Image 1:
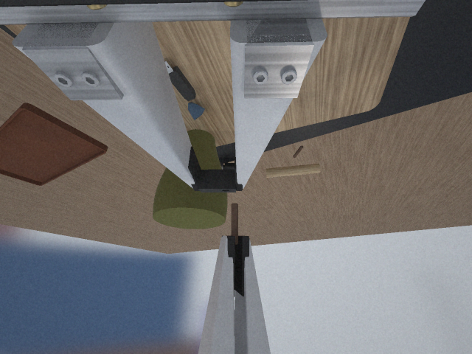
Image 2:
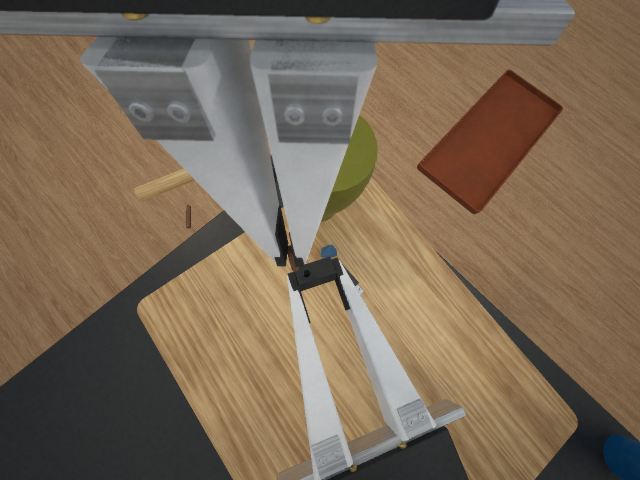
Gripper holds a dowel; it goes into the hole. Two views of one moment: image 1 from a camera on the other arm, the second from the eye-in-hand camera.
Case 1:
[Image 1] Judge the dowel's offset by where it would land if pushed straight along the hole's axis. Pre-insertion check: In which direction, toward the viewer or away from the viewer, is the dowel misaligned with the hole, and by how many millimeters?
Away from the viewer, 2.3 mm
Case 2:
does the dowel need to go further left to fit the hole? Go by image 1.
yes
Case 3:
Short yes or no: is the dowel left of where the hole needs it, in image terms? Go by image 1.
No
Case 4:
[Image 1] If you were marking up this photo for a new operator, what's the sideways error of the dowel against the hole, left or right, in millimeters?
Right, 7.5 mm
